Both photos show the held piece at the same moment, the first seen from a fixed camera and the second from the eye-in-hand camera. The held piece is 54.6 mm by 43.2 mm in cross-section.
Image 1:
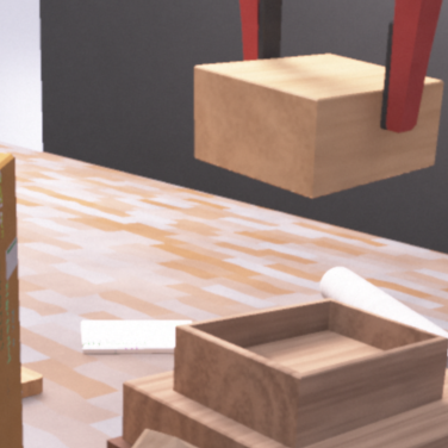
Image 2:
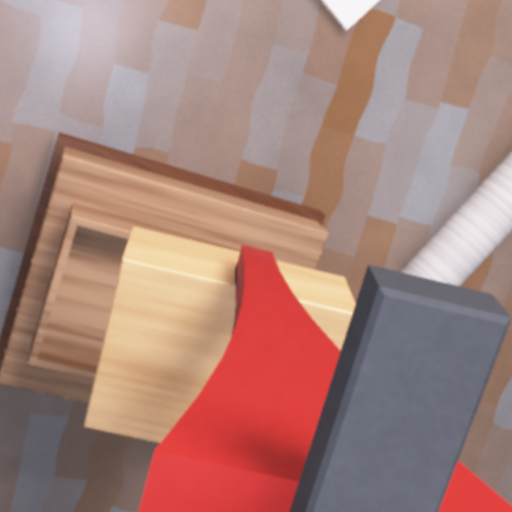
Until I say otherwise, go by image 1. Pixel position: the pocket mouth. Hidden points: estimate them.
(317, 331)
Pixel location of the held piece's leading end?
(319, 162)
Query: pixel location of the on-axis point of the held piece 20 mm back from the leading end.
(323, 91)
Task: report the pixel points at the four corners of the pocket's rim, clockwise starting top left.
(188, 325), (330, 300), (438, 337), (301, 372)
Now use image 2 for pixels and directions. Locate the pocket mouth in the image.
(145, 316)
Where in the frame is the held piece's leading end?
(219, 328)
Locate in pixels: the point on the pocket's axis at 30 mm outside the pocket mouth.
(152, 353)
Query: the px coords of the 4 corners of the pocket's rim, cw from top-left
(77, 225), (251, 273), (208, 400), (37, 359)
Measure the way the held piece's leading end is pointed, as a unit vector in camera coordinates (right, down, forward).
[-0.01, -0.29, 0.96]
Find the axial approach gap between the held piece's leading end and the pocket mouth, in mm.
44.9 mm
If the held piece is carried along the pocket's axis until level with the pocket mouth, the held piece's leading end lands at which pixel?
(197, 277)
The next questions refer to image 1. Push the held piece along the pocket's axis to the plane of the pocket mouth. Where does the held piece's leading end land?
(307, 311)
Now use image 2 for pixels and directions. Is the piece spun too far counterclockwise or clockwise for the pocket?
Counterclockwise
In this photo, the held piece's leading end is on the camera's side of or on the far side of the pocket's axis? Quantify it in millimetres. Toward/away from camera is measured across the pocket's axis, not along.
camera's side, 7.1 mm
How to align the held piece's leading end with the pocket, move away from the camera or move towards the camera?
away
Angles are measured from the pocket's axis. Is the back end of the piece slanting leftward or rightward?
It slants leftward.
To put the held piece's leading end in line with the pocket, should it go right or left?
left
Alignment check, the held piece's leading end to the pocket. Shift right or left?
left
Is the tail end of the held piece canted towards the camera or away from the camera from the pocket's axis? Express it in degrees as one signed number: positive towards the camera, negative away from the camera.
-1
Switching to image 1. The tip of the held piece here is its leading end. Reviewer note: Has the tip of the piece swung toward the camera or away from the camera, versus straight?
The tip has swung 9° away from the camera.
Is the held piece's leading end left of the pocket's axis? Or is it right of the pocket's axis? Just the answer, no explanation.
left
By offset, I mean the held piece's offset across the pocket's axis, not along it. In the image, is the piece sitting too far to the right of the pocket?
No
